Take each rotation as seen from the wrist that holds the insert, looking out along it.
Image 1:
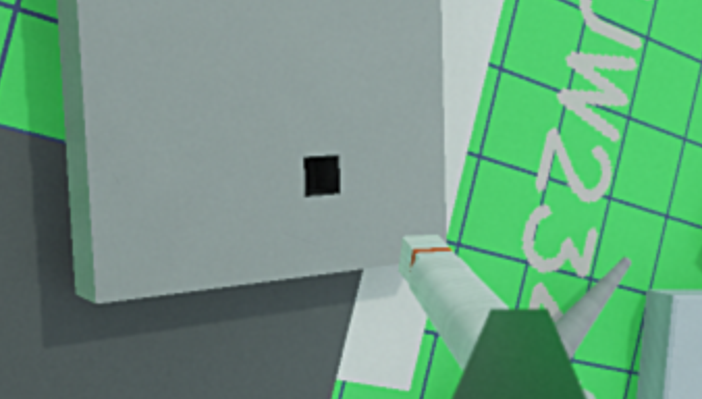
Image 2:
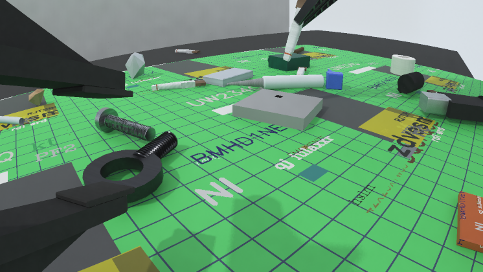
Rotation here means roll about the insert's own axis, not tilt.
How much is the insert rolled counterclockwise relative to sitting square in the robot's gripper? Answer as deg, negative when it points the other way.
-10
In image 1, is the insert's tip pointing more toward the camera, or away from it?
Away
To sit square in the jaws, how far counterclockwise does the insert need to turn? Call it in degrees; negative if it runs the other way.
10
